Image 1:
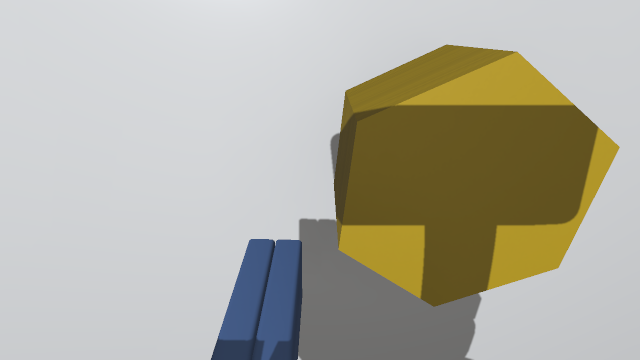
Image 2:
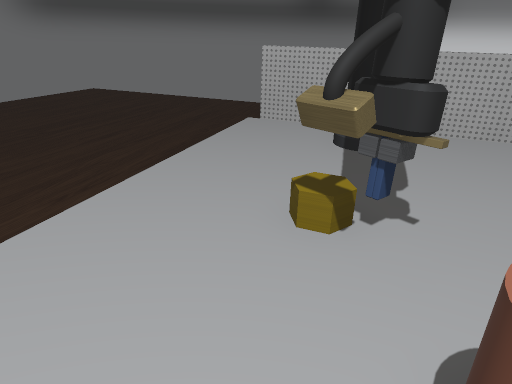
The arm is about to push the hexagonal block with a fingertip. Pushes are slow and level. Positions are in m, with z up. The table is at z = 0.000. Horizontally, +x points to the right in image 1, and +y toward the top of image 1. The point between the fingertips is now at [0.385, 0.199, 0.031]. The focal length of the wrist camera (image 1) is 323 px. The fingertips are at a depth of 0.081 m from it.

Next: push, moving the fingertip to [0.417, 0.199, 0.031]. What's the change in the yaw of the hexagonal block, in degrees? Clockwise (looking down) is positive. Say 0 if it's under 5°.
-20

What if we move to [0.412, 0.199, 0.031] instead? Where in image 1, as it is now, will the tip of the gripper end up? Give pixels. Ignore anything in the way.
[382, 268]

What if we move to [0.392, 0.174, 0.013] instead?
[310, 291]
